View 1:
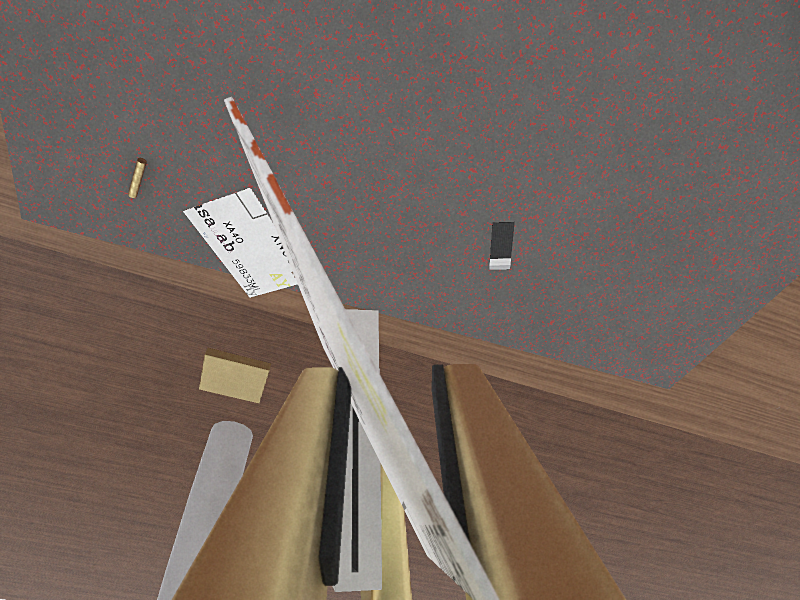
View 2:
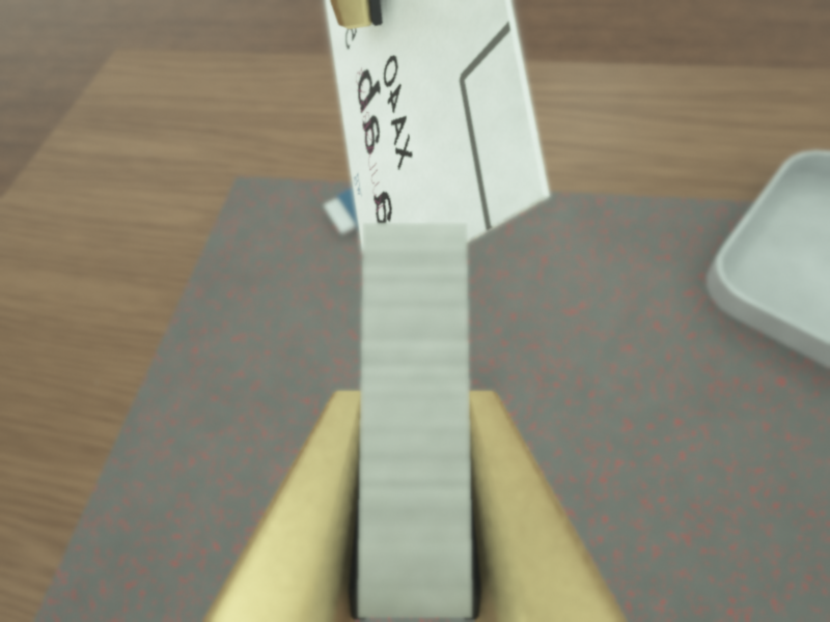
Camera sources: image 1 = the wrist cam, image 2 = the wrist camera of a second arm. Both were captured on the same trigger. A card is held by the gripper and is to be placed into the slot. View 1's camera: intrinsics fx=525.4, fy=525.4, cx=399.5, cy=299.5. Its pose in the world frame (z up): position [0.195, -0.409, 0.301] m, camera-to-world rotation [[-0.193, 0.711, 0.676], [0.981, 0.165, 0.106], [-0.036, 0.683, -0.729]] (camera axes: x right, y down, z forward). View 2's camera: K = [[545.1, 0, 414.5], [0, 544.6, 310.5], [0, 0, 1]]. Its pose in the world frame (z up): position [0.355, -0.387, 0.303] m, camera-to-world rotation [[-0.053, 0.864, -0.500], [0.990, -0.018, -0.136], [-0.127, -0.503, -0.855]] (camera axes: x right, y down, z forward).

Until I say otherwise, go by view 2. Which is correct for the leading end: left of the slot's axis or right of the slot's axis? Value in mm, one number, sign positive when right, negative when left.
4.0

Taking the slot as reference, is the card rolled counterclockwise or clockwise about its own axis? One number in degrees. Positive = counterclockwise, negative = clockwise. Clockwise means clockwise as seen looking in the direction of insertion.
26

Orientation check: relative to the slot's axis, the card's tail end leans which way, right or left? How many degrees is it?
9 degrees left

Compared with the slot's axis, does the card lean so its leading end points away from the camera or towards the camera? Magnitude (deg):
0 degrees

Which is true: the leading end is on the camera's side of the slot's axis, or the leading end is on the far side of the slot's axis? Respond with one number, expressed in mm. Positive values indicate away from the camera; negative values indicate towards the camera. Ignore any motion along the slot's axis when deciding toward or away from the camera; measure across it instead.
0.1

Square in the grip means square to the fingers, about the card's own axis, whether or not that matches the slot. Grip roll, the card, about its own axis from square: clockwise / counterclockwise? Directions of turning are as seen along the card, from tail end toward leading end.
Counterclockwise

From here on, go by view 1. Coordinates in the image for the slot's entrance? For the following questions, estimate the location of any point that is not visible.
[355, 446]

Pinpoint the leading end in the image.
[373, 443]

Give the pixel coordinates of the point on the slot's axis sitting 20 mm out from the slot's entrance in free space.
[363, 432]

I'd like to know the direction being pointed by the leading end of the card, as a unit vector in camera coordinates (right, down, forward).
[-0.01, 0.39, 0.92]

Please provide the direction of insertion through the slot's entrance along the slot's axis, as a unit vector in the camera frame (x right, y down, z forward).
[-0.16, 0.39, 0.90]

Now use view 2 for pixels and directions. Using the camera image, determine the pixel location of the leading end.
[434, 261]

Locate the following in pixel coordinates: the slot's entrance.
[409, 280]

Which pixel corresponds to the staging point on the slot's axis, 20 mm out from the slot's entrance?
[409, 159]

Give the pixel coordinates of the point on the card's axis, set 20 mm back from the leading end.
[415, 141]

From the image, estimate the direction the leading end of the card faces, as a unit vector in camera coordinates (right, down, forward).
[0.16, 0.98, -0.13]

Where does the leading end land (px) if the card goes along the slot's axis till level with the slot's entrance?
[434, 281]

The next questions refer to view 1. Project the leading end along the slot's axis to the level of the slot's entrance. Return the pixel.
[371, 445]
